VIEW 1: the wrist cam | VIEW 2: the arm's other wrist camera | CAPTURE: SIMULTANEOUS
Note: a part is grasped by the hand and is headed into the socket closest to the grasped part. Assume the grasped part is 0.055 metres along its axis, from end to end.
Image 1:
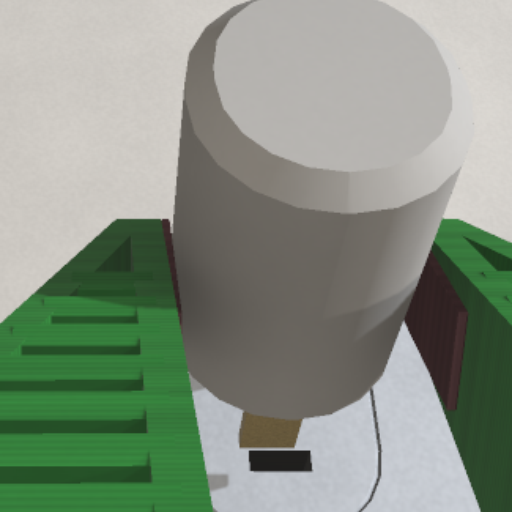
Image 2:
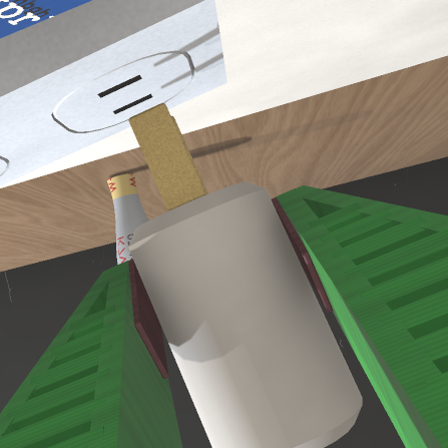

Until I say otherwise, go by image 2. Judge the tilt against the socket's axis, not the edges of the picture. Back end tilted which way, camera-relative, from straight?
Away from the camera.
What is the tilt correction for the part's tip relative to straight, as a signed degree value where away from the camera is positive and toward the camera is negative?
+3°
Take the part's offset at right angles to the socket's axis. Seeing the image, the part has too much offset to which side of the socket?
The right
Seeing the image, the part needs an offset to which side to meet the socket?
The left
